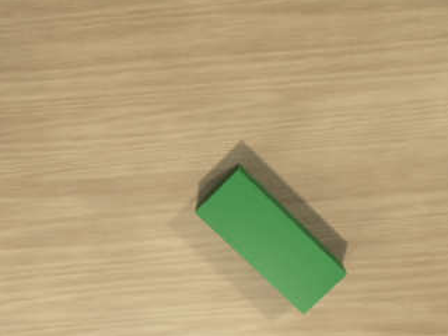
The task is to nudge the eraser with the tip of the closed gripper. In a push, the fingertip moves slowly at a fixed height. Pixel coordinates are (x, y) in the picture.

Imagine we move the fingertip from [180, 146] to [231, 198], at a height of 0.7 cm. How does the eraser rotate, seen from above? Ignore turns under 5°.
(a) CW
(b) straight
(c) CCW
b
